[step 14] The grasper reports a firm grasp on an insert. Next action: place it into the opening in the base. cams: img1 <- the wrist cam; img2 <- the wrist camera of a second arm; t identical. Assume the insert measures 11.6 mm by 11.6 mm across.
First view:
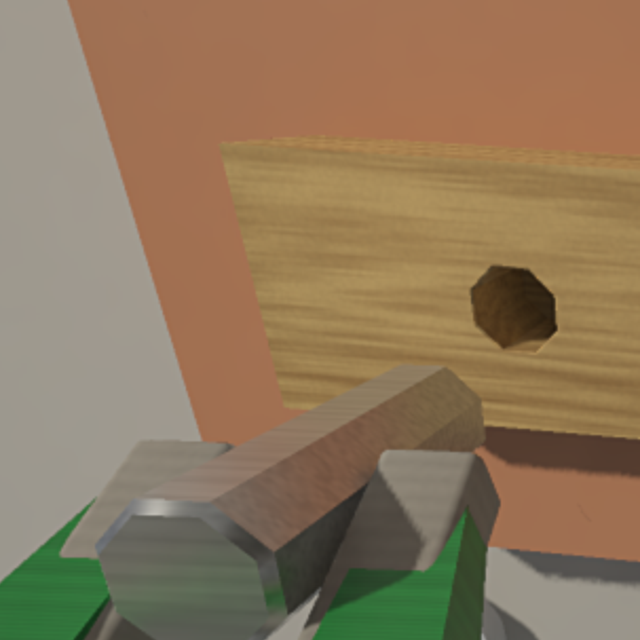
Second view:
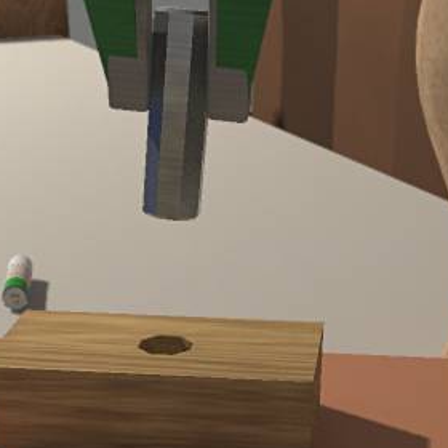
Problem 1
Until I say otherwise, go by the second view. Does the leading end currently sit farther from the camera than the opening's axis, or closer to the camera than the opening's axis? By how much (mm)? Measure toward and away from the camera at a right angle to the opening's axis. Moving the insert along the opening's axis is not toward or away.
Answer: 4.4 mm closer
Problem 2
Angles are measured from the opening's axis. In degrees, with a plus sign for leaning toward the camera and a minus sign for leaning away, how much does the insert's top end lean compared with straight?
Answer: -4°
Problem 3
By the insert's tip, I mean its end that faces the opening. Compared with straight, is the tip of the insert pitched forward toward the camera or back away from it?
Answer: The tip is pitched forward toward the camera.
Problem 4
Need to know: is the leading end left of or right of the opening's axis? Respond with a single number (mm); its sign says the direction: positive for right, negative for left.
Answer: 1.9
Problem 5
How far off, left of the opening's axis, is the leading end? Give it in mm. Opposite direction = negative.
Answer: -1.9
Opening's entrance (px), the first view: [514, 310]
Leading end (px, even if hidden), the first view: [433, 415]
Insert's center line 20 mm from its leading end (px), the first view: [337, 481]
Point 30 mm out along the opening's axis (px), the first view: [403, 380]
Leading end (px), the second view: [171, 215]
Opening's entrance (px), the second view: [166, 344]
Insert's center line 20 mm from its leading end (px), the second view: [178, 112]
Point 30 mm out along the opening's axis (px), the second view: [162, 209]
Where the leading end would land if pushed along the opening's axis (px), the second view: [174, 351]
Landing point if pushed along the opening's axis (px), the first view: [535, 339]
